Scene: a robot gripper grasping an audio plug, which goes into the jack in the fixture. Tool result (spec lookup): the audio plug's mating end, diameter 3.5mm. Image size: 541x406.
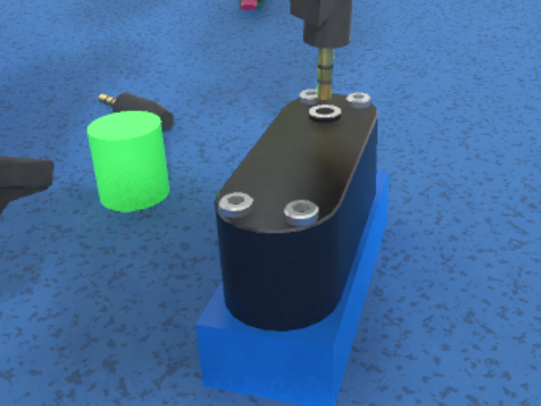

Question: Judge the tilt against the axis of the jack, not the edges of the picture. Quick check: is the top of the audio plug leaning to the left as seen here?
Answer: No.

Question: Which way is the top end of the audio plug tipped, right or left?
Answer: It's tipped right.

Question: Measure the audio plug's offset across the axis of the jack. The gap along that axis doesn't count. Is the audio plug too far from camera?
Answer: Yes
